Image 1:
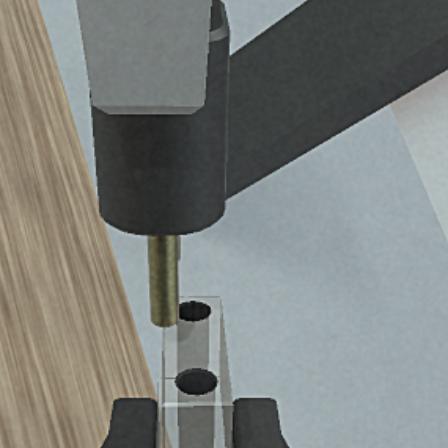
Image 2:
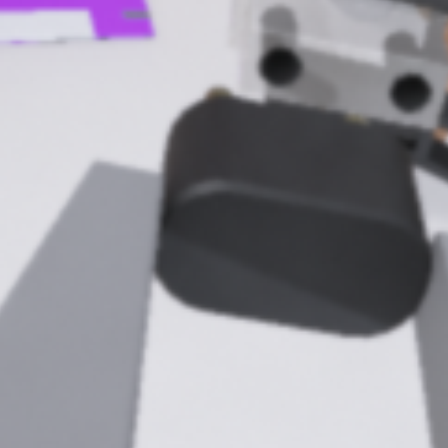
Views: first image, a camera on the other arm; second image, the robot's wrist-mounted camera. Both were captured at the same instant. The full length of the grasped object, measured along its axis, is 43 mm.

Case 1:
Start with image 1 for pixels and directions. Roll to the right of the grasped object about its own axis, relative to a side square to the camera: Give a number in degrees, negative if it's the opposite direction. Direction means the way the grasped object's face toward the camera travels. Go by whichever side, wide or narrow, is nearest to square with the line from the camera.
-2

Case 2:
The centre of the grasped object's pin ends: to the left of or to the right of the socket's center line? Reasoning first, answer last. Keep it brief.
Leading end at (166, 289), socket at (194, 343)
Gap along the axis ≈ 5.5 mm
Pushed straight in, it lands at (167, 317)
Its miss has a component of 26.8 px to the left
Scale that way ≈ 6.15 px/mm
Offset = 26.8 / 6.15 = 4.4 mm
Answer: Left

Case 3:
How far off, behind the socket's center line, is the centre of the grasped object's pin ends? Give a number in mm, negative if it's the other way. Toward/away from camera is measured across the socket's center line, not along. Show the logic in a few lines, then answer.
Image 1: leading end at (166, 289), socket at (194, 343)
Image 2: leading end at (287, 113), socket at (346, 80)
Let g be the gap along the axis, d the offset away from image 1's camera, and s the offset to the right in image 1
s ≈ -4.4 mm
In image 1 it looks 8.9 mm out along the axis: 0.81 g + 0.59 d + 0.01 s = 8.9
In image 2 it looks -8.8 mm across the axis (right is positive): -0.94 d + 0.35 s = -8.8
Solving: g = 5.4 mm, d = 7.7 mm
Answer: 7.7
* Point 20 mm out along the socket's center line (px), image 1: (194, 230)
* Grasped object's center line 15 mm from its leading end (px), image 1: (164, 204)
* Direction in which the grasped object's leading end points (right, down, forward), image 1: [0.00, 0.83, 0.55]
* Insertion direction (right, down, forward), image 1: [0.00, 0.83, 0.55]
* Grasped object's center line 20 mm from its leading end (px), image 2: (290, 177)
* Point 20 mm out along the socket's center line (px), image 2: (354, 139)
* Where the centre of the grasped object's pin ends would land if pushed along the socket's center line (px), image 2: (286, 97)
